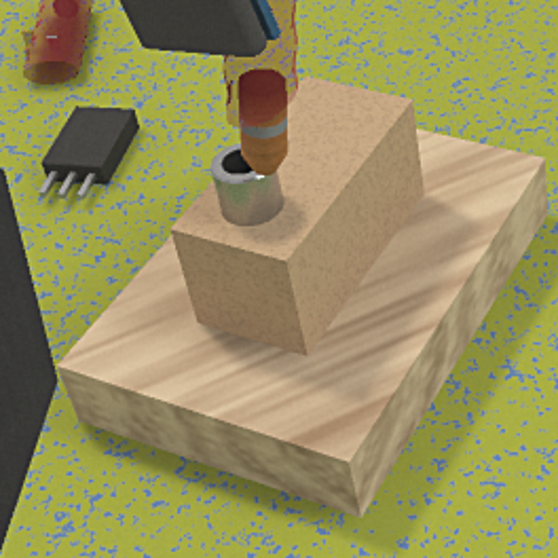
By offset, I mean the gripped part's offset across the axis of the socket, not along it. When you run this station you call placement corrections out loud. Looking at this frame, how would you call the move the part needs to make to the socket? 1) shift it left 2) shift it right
1

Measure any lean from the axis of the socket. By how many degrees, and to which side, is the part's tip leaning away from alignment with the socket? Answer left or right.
8.1 degrees, left

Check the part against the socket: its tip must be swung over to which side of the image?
Right

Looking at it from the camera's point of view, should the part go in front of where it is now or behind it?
behind

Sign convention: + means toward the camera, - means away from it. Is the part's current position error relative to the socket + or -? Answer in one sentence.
The error is +.
